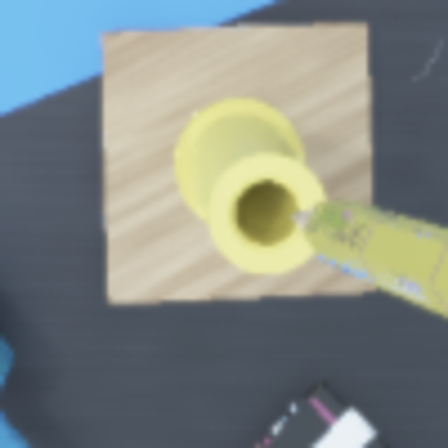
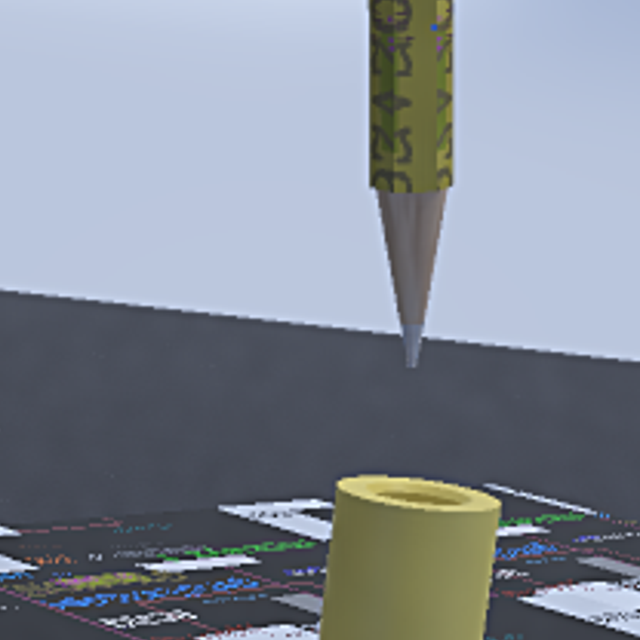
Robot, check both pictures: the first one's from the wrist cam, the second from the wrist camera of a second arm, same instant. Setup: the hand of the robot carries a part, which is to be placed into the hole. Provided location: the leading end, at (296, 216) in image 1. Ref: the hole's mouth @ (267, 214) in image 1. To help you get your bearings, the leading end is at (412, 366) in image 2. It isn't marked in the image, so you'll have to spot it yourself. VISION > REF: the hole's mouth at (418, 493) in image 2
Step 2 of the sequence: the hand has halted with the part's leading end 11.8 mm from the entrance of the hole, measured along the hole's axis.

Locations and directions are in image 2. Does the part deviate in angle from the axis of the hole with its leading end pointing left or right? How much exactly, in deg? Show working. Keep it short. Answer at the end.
Leading end at (412, 366)
20 mm back along its center line: (411, 143)
If it were straight, that would be at (440, 142)
The difference has a component of 27.8 px left
At about 11.43 px/mm, that's 27.8 / 11.43 = 2.4 mm
Its rear end leans asin(2.4 / 20) = 7° that way, so its leading end points right
Answer: 7° right
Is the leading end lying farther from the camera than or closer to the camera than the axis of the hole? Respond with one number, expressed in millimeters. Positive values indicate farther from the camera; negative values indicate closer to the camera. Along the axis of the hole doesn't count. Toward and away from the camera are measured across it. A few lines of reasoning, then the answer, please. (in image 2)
Image 2: leading end at (412, 366), hole at (418, 493)
Image 1: leading end at (296, 216), hole at (267, 214)
Let g be the gap along the axis, d the offset away from image 2's camera, and s the offset to the right in image 2
s ≈ -2.0 mm
In image 2 it looks 11.3 mm out along the axis: 0.98 g + 0.17 d = 11.3
In image 1 it looks 2.0 mm out along the axis: 0.22 g + 0.8 d - 0.56 s = 2.0
Solving: g = 11.9 mm, d = -2.2 mm
Answer: -2.2
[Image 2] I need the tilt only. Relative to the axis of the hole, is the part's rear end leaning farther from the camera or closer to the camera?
closer
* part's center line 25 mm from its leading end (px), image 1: (356, 238)
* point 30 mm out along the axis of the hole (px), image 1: (297, 267)
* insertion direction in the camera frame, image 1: [-0.06, 0.04, 1.00]
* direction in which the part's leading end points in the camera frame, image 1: [-0.19, 0.14, 0.97]
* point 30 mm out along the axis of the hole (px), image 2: (460, 165)
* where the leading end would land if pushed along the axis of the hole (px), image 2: (396, 494)
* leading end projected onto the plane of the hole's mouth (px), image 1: (285, 198)
